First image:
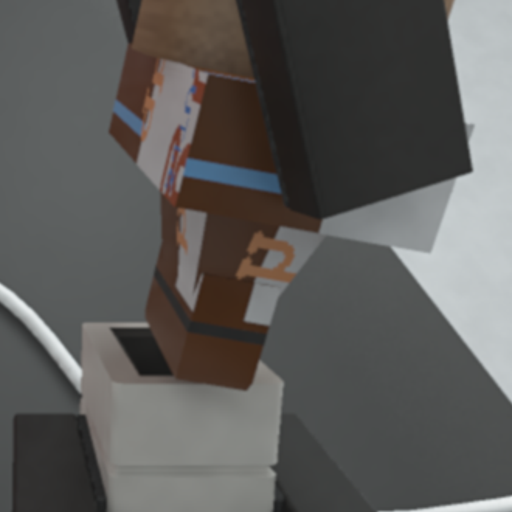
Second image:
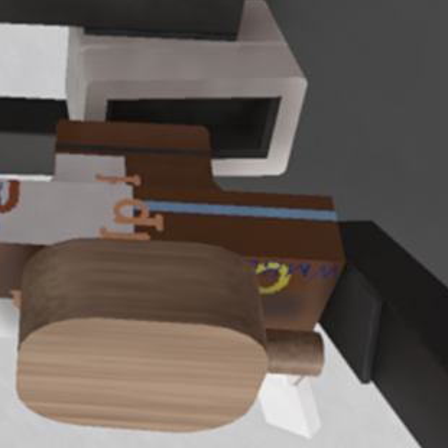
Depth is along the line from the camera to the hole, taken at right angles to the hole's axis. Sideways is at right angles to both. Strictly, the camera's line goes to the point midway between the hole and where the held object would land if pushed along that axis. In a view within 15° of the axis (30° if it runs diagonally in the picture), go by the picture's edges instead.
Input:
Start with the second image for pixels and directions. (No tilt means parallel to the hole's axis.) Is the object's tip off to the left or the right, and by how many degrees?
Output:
The right, 9°
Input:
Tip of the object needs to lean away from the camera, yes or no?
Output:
Yes
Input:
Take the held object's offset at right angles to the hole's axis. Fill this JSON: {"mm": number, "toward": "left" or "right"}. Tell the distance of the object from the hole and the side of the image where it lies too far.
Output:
{"mm": 8.5, "toward": "left"}
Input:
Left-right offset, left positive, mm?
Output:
8.5 mm
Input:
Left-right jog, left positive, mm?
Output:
-8.5 mm
